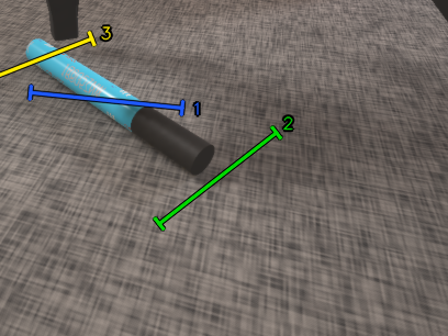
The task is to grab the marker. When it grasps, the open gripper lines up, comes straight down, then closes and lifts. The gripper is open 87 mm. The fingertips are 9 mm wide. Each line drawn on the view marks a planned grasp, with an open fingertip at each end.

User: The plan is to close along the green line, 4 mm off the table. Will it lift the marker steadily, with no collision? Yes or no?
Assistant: No
